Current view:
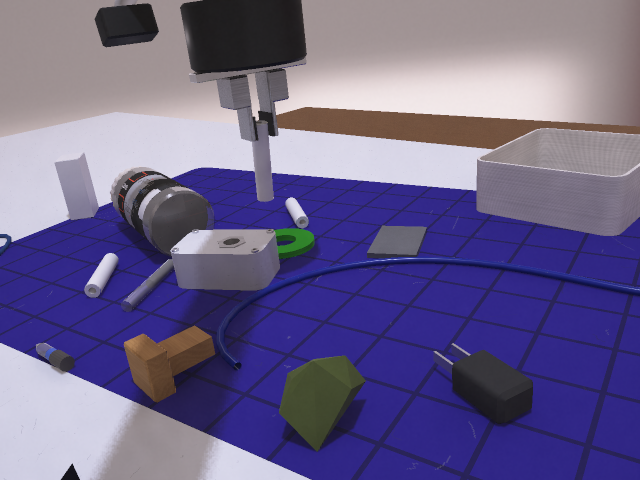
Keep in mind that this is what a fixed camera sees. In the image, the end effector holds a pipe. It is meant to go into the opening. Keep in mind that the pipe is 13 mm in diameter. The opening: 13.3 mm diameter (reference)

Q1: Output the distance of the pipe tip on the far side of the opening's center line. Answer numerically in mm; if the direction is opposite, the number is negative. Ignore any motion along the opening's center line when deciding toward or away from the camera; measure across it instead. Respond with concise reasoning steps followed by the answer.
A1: Bottom at [265, 198], opening at [231, 241]
Gap along the axis ≈ 29.2 mm
Pushed straight in, it lands at [270, 232]
Its miss has a component of 2.9 px further from the camera
Scale that way ≈ 0.46 px/mm
Offset = 2.9 / 0.46 = 6.3 mm
Answer: 6.3
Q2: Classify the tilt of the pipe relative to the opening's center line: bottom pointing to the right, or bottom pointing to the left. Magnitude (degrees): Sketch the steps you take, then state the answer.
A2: Bottom at [265, 198]
50 mm back along its center line: [260, 136]
If it were straight, that would be at [256, 135]
The difference has a component of 2.9 px to the right
At about 1.33 px/mm, that's 2.9 / 1.33 = 2.2 mm
Its top leans asin(2.2 / 50) = 3° that way, so its bottom points to the left
Answer: 3° left
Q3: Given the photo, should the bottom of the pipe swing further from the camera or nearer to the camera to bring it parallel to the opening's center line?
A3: nearer
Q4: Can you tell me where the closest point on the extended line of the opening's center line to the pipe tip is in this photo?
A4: [225, 206]
